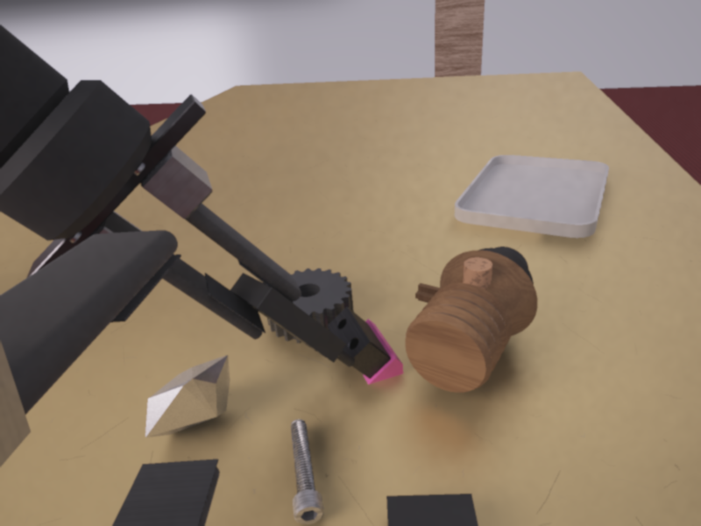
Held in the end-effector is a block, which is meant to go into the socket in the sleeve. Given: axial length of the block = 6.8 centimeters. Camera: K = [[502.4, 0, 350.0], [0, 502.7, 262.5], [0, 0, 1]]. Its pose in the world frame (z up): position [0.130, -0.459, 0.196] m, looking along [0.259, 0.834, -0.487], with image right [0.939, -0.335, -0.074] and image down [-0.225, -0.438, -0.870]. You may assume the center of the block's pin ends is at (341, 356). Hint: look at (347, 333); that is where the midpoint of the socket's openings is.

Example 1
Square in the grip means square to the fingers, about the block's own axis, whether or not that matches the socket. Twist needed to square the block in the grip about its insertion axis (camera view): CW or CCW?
CW

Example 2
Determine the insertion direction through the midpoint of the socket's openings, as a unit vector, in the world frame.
[0.60, 0.00, -0.80]

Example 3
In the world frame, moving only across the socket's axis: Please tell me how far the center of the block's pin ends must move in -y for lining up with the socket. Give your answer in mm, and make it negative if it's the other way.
-11.8

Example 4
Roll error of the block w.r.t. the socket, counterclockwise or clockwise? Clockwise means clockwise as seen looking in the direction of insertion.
Counterclockwise

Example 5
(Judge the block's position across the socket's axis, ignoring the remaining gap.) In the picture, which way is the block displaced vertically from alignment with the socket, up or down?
Down

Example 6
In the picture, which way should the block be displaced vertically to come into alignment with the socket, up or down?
Up

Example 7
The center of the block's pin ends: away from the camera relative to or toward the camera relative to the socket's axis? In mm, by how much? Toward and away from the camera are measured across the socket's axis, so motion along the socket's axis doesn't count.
Toward, 9.0 mm

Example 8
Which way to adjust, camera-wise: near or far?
Far.

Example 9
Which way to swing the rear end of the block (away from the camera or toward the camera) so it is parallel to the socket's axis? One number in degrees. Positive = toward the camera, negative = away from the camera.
0
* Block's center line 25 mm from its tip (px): (310, 333)
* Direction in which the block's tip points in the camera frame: [0.62, 0.56, 0.55]
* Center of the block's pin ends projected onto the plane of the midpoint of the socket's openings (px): (342, 357)
